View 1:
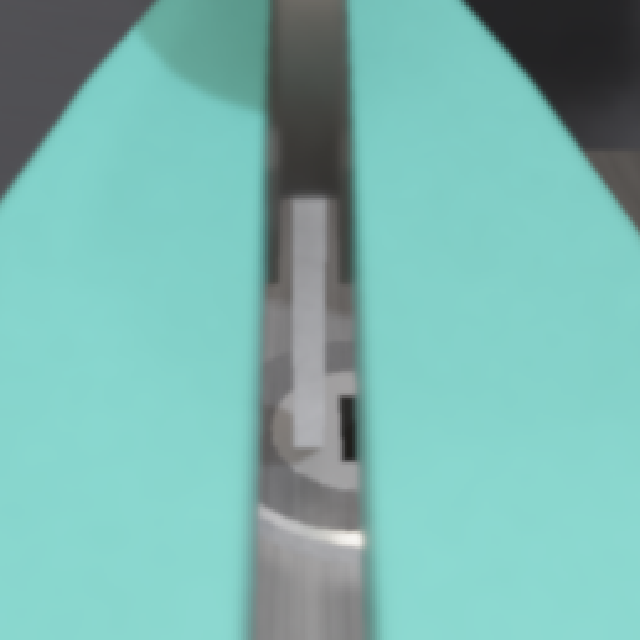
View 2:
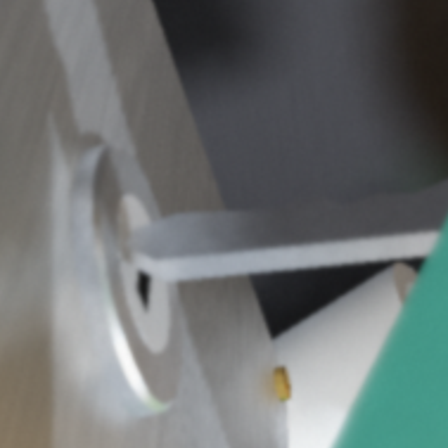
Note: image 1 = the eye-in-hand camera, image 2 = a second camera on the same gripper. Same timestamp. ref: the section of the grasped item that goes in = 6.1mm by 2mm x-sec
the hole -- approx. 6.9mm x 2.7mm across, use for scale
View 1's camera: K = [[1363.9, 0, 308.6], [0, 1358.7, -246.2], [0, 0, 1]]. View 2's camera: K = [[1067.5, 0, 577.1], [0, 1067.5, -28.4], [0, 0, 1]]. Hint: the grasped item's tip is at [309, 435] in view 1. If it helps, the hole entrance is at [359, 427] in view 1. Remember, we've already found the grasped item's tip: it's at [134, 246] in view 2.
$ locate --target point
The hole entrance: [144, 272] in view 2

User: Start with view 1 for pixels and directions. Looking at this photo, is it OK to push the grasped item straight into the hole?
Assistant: Not yet. Tilt the grasped item's tail end 16° away from the camera, pivoting on its tip. Move the grasped item 3.5 mm right and 1.4 mm away from the camera. Then guide it straight in.
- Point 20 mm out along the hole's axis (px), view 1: [362, 160]
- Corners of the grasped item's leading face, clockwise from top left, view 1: [294, 423], [323, 423], [323, 447], [294, 447]
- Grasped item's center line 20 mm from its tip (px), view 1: [309, 218]
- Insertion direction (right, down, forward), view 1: [0.00, 0.98, 0.19]
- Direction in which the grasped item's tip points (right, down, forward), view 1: [0.00, 0.89, 0.45]
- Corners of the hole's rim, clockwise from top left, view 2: [142, 230], [153, 257], [146, 316], [135, 288]
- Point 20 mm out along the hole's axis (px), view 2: [399, 201]
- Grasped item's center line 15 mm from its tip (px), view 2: [330, 226]
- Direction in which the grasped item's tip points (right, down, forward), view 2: [-0.99, 0.11, 0.06]
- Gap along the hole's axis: 0.4 mm
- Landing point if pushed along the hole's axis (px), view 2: [128, 248]
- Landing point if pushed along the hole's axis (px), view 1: [309, 440]
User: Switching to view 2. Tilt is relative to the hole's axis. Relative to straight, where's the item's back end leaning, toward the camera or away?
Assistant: It's leaning toward the camera.
